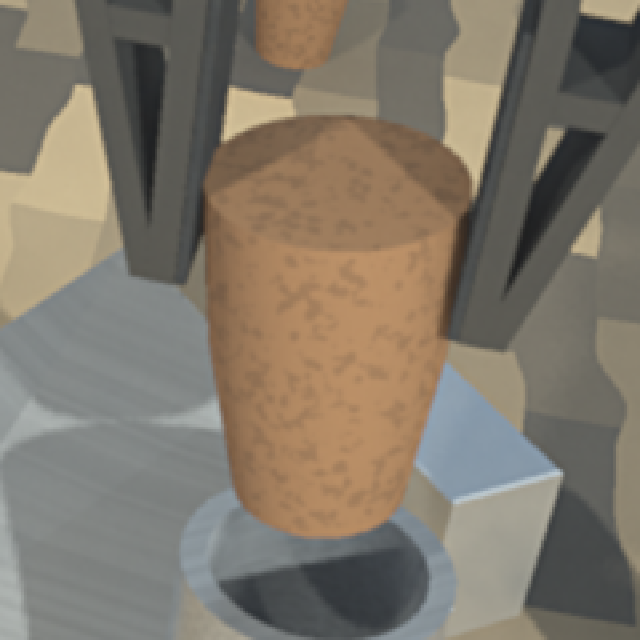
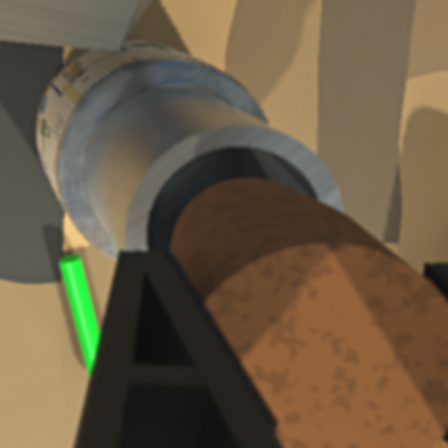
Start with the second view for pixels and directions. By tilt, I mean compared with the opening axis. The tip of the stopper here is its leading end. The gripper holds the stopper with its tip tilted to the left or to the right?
The tip is tilted to the right.

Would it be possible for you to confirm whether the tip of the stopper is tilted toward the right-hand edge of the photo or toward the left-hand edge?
It is tilted toward the right-hand edge.

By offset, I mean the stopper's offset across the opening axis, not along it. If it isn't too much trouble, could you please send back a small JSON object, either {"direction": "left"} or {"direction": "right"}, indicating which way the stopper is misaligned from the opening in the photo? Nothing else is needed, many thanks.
{"direction": "left"}

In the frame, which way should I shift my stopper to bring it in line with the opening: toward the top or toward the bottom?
bottom

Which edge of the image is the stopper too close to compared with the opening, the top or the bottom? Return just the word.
top

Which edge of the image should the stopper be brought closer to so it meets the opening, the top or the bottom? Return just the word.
bottom

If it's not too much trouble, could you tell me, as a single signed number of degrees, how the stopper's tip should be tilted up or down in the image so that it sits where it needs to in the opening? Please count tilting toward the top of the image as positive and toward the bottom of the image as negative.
-1.6°

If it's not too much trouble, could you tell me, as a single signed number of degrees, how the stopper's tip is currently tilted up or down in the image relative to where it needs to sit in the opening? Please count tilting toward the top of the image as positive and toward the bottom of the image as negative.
+1.6°
